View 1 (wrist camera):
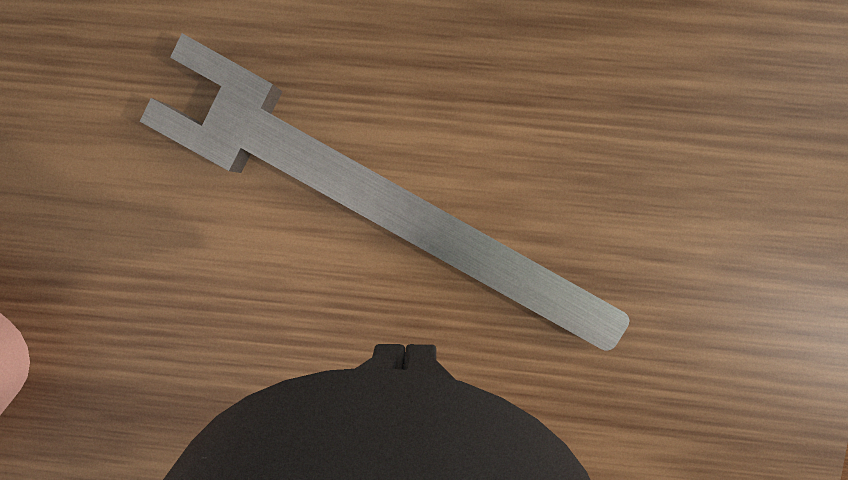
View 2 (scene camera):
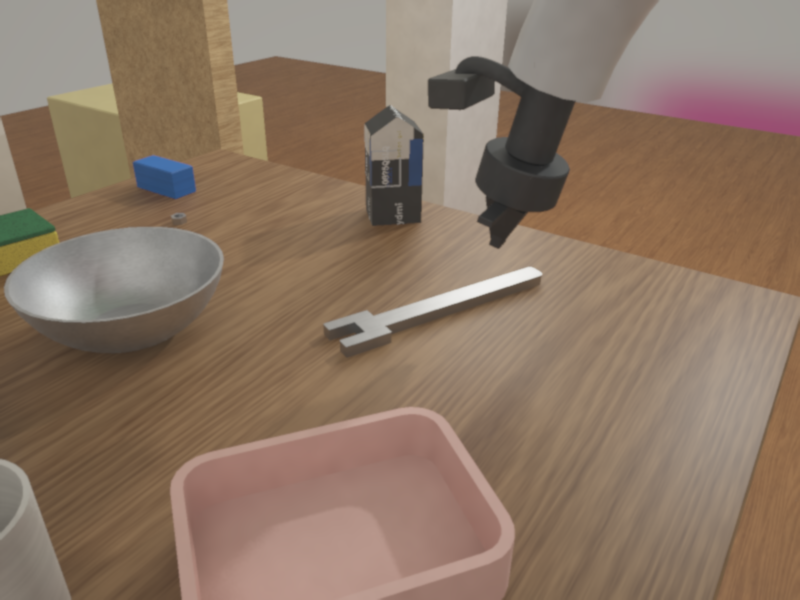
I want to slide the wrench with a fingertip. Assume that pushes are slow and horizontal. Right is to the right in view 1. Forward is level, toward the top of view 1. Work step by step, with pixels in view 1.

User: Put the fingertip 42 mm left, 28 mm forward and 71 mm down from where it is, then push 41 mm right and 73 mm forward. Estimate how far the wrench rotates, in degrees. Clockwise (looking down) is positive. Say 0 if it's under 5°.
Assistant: Center of mass: (374, 196)
Path: (326, 240) to (414, 76)
Looking along the push, its line passes 10 mm left of the center of mass.
Pushing on the left turns it clockwise.
Answer: 28
